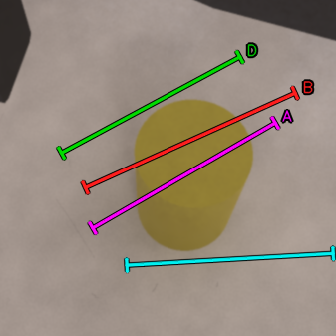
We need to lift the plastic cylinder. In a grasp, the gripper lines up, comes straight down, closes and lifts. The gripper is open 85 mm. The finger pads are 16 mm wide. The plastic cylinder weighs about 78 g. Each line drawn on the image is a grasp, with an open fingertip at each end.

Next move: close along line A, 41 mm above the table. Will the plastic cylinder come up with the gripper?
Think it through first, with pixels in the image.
Open fingertips: [92, 228] and [275, 122]
Way in: clear.
The fingers overlap it by 19 mm from their tips.
Width at the pads: 42 mm
Once gripped, the pads press on it head-on.
Weight: about 78 g
Center of mass: [188, 181], 0 mm horizontally from the middle of where it's gripped
The pads can hold that.
Answer: Yes.
